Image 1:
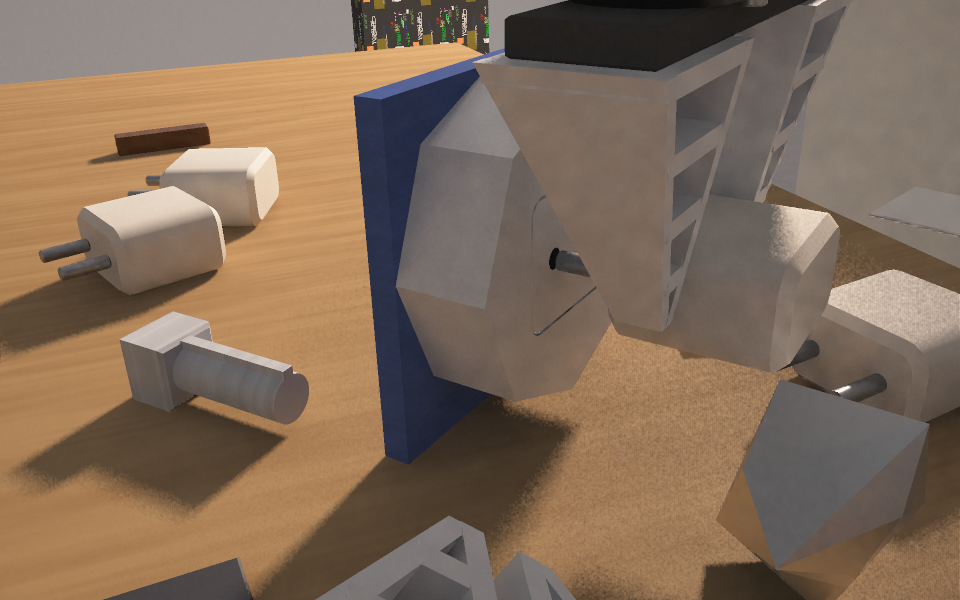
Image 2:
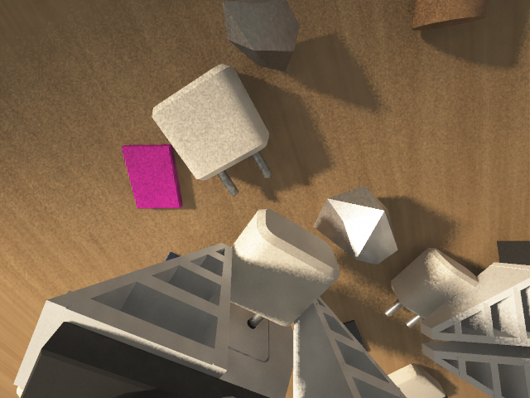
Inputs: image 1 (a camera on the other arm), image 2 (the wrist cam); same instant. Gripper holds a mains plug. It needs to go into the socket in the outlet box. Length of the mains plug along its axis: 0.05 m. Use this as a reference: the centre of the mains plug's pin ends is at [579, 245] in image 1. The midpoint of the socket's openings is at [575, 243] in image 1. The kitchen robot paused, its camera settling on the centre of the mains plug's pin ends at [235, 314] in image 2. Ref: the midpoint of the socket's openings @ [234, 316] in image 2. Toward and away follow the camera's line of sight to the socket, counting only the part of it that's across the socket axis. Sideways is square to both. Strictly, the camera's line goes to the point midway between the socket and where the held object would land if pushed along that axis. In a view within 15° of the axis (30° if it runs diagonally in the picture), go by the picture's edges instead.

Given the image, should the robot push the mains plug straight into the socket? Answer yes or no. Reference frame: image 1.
Yes. It's lined up and straight, so slide it straight in.
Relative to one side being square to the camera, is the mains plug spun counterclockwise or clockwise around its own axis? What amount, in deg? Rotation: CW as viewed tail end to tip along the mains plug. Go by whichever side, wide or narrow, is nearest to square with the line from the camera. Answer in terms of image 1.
24° counterclockwise
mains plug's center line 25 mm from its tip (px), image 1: [687, 267]
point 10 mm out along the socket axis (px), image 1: [616, 252]
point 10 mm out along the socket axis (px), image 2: [245, 302]
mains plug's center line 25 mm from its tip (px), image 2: [265, 280]
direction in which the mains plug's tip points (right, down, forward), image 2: [-0.55, 0.75, 0.36]
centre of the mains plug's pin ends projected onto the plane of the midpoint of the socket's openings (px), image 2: [234, 316]
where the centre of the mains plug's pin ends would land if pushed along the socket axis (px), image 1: [574, 244]
